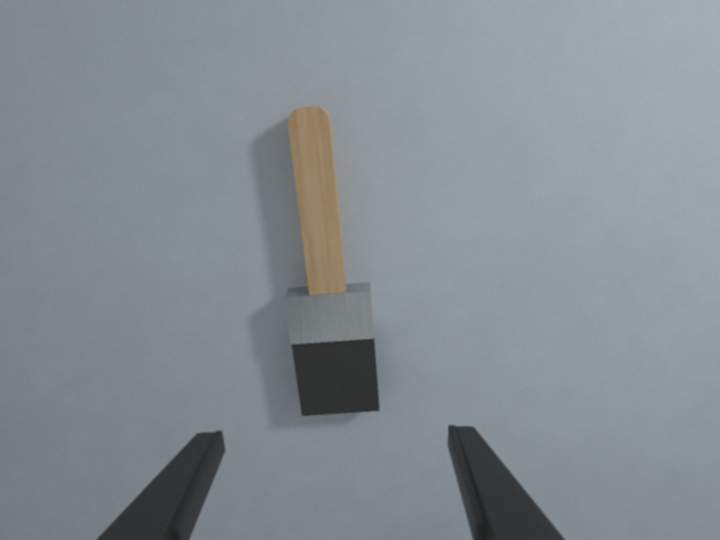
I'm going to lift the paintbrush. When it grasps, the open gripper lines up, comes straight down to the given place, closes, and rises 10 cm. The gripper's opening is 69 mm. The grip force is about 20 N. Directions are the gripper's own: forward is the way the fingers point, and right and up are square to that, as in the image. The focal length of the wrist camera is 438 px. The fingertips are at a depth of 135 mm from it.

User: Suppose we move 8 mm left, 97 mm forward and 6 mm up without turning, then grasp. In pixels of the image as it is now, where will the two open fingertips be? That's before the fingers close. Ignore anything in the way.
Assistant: [263, 300] and [397, 297]

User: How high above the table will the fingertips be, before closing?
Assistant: 5 mm

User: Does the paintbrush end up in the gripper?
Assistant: Yes.

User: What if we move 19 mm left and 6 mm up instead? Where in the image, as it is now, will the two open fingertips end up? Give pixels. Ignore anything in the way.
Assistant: [161, 424] and [386, 418]

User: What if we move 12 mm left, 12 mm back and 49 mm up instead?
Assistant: [134, 312] and [413, 305]
